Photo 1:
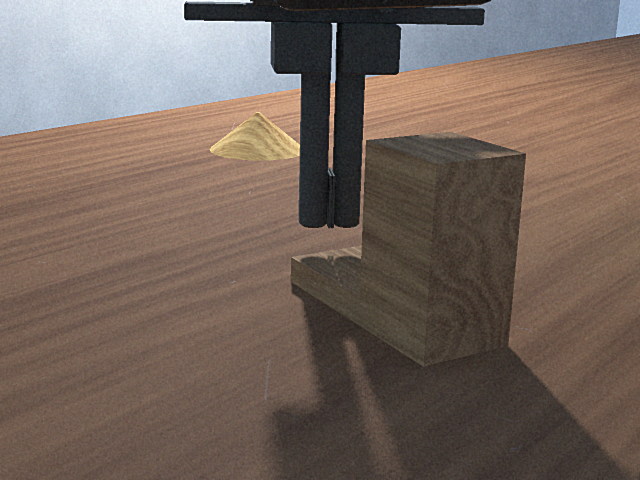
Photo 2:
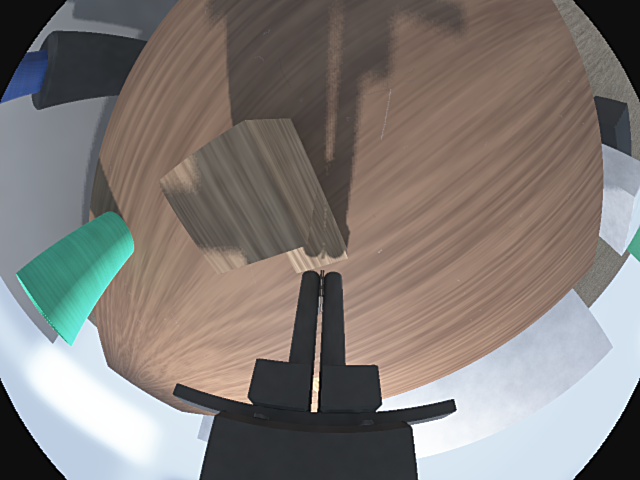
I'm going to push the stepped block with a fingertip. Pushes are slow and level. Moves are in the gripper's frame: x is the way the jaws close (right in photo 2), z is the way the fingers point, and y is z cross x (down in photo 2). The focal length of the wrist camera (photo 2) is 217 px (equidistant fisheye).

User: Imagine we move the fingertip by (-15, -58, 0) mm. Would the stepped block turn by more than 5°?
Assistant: Yes

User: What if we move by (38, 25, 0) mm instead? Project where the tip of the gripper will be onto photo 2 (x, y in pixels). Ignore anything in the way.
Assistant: (376, 308)

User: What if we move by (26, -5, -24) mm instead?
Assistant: (372, 305)

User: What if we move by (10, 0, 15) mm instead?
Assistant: (338, 264)

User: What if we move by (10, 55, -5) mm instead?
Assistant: (332, 337)

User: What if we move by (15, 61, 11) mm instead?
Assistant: (338, 324)

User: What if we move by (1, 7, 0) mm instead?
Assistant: (323, 288)
